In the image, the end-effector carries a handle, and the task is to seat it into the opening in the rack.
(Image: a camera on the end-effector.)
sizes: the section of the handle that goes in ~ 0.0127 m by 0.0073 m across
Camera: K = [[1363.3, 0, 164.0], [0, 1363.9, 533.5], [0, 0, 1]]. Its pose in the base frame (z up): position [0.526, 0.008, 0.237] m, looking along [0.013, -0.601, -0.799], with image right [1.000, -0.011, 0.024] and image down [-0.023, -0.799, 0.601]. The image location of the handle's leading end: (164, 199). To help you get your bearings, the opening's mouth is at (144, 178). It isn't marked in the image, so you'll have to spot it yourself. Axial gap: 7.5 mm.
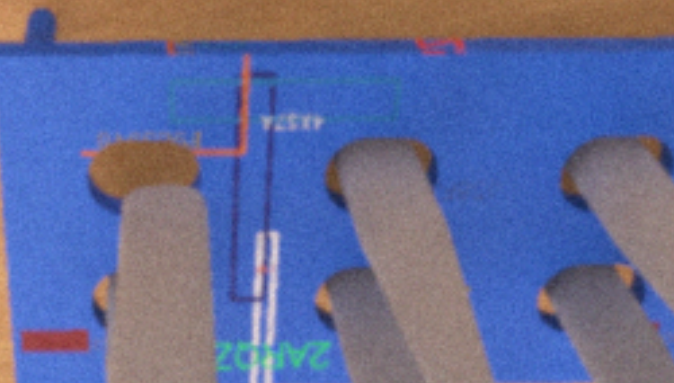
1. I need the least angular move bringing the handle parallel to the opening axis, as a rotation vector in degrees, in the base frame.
[0, 1, 0]
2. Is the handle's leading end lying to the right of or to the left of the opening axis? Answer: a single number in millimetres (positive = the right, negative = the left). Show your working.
Leading end at (164, 199), opening at (144, 178)
Gap along the axis ≈ 7.5 mm
Pushed straight in, it lands at (163, 179)
Its miss has a component of 18.6 px to the right
Scale that way ≈ 6.45 px/mm
Offset = 18.6 / 6.45 = 2.9 mm
=> 2.9
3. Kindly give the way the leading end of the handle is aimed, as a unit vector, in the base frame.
[0.02, 0.00, -1.00]
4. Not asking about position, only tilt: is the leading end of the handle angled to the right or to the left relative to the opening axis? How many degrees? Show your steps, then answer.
Leading end at (164, 199)
50 mm back along its center line: (164, 365)
If it were straight, that would be at (174, 365)
The difference has a component of 10.0 px to the left
At about 8.24 px/mm, that's 10.0 / 8.24 = 1.2 mm
Its rear end leans asin(1.2 / 50) = 1° that way, so its leading end points to the right
=> 1° right
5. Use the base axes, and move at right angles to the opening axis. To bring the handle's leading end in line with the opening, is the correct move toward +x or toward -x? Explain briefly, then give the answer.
Move to the right ≈ -2.9 mm, along [1.00, 0.03, 0.00]
Move away from the viewer ≈ -0.3 mm, along [0.03, -1.00, 0.00]
x: -2.9 × 1.0 + -0.3 × 0.03 = -2.9 mm
=> -x
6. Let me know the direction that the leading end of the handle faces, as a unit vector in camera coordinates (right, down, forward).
[0.00, -0.60, 0.80]
